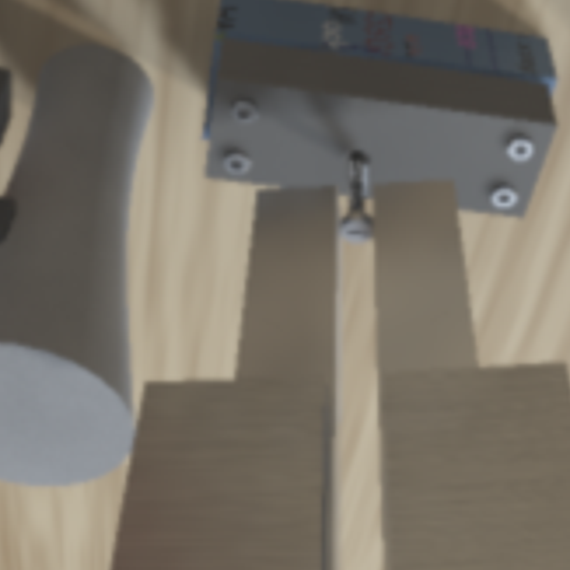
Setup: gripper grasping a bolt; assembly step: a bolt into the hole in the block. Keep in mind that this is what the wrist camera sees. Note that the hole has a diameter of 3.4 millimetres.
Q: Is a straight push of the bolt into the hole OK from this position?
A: Yes. It's lined up and straight, so push it straight in.
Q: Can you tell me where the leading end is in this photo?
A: (356, 167)
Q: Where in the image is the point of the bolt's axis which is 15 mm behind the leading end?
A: (357, 226)
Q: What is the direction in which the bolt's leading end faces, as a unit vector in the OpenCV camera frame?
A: [-0.04, -0.63, 0.77]
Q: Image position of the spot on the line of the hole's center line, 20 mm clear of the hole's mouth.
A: (358, 238)
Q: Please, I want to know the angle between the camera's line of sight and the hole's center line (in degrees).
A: 41 degrees
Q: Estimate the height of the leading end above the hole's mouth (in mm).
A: 2.1 mm
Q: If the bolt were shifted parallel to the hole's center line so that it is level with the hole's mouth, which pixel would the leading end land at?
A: (356, 159)
